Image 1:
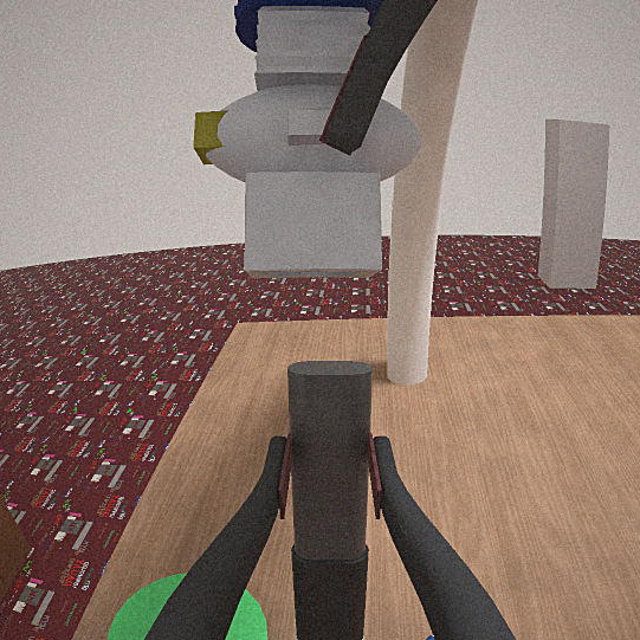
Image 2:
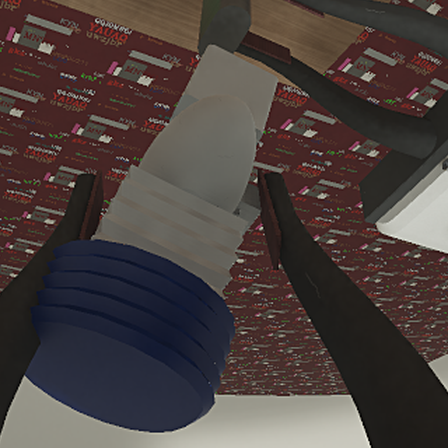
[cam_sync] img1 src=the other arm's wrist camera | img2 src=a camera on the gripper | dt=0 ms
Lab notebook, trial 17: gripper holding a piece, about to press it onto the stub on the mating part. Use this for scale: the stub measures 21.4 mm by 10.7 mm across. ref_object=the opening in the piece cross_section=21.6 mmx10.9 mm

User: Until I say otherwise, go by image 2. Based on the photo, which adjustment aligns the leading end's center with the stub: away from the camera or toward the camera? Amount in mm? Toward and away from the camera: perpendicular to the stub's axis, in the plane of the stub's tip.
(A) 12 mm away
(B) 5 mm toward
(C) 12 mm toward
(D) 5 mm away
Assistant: B
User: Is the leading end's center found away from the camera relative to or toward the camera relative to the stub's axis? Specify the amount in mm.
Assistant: away, 5 mm
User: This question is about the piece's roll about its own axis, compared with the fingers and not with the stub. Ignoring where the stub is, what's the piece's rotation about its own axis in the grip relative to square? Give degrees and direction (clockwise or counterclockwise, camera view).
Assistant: 21° clockwise
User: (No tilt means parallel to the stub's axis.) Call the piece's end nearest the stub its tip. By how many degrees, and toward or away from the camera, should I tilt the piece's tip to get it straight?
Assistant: 5 degrees, toward the camera.
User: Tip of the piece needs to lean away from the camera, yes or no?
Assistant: No
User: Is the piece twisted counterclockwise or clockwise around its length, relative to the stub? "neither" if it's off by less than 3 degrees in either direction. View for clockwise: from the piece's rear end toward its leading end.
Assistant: counterclockwise
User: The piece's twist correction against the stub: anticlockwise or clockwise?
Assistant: The twist correction is clockwise.
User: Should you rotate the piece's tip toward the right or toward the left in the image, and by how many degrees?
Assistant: Toward the left, 12°
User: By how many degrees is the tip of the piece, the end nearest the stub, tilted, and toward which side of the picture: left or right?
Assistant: 12° to the right
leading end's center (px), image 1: (312, 274)
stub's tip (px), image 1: (330, 367)
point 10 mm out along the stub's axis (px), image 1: (330, 328)
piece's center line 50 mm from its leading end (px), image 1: (311, 81)
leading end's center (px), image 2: (221, 102)
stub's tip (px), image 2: (224, 35)
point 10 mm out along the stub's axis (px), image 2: (223, 56)
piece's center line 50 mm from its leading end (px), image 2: (160, 246)
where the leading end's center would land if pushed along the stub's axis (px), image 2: (224, 48)
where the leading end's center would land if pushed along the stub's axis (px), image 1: (313, 370)
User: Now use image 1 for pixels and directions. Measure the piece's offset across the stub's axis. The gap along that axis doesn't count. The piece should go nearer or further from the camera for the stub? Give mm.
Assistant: Further, 2 mm.
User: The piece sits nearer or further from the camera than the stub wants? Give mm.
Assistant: Nearer, 2 mm.
